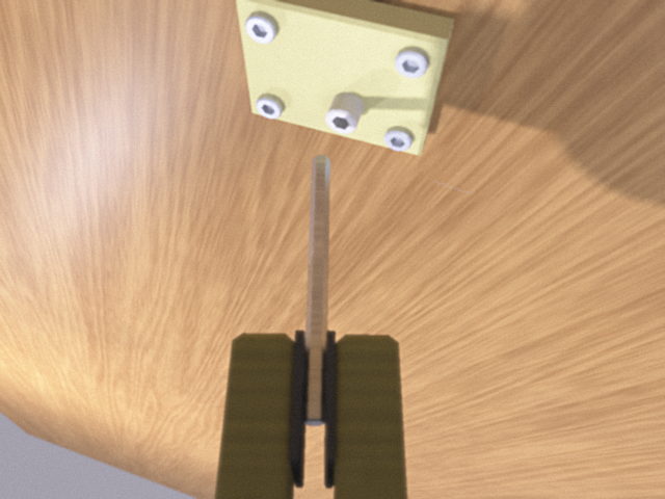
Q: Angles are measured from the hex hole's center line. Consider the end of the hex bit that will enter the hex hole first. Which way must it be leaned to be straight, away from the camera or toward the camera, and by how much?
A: Toward the camera, 7°
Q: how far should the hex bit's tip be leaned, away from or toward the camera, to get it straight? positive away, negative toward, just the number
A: -7°
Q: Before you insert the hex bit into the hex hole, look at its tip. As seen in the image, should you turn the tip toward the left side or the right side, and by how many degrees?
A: The right side, 16 degrees
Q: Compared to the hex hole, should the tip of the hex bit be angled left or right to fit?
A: Right.
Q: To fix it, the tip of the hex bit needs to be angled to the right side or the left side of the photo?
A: It needs to be angled to the right side.
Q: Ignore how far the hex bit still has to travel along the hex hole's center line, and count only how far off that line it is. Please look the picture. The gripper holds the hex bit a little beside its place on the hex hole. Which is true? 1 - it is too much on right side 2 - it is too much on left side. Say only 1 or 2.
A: 2
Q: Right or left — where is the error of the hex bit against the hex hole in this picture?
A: Left
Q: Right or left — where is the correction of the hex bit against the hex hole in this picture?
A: Right
